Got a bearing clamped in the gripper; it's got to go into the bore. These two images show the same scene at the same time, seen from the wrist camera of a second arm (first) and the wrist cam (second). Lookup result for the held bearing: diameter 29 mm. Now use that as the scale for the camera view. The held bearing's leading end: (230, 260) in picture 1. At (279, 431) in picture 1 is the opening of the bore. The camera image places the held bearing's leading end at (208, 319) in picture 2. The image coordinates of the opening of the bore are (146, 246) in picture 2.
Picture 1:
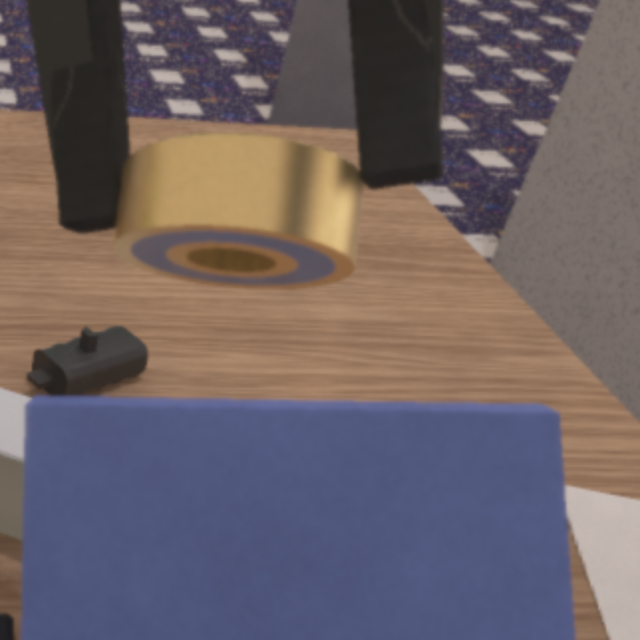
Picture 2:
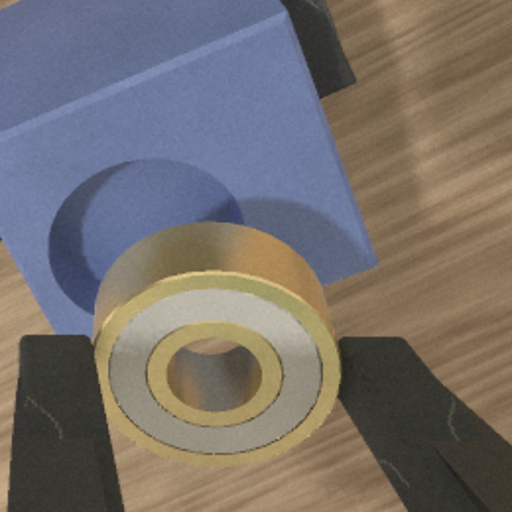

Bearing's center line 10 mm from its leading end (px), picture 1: (240, 181)
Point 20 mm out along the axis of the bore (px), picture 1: (275, 269)
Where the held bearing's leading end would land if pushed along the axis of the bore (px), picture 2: (181, 230)
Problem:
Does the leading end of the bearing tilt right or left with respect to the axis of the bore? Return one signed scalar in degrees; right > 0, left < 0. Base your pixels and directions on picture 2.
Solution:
+8
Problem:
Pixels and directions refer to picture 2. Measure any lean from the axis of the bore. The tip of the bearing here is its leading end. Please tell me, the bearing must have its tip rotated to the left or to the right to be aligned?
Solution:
To the left.
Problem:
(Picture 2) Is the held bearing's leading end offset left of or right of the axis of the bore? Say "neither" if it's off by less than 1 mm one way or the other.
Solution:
Right
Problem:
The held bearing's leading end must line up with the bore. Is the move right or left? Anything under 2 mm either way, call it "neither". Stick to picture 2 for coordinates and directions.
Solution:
Left
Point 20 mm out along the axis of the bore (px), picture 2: (168, 332)
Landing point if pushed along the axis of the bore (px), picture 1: (233, 429)
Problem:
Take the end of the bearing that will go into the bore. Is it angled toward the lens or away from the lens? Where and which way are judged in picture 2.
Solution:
Away from the lens
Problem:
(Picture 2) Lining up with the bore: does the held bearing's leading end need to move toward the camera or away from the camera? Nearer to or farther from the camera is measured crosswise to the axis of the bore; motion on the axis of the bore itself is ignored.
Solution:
Away
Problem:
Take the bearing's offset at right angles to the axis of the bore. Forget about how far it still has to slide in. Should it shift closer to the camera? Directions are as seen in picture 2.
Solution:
No
